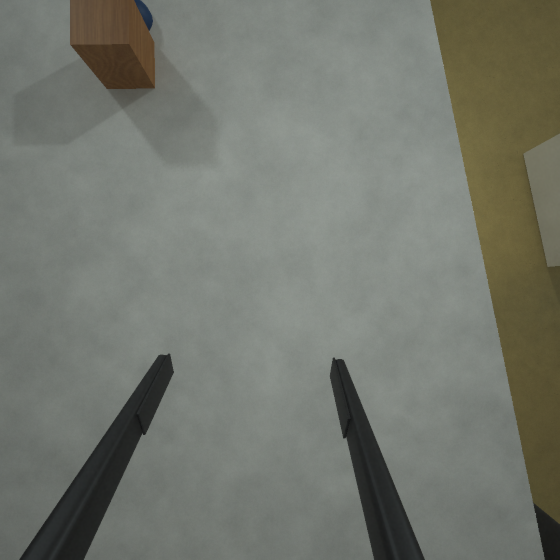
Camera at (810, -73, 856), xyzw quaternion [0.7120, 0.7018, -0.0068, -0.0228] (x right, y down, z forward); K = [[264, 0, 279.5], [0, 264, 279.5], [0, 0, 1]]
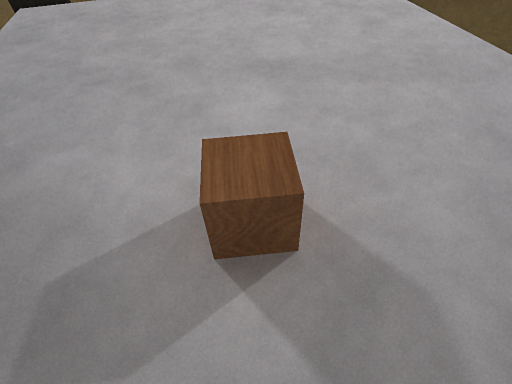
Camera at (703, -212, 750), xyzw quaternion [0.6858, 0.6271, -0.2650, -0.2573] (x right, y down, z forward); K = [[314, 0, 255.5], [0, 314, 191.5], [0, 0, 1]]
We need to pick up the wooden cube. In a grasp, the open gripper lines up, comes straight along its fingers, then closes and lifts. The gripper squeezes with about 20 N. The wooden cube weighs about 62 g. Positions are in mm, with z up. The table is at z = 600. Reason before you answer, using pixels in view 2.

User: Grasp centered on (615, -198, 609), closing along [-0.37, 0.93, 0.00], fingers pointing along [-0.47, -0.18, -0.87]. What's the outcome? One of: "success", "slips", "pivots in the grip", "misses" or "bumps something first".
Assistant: Open fingertips: (209, 286) and (346, 225)
Their height above the table: 9 mm
Way in: clear.
The fingers overlap it by 5 mm from their tips.
They meet a corner or a slope.
That's too steep for friction to hold.
Answer: slips
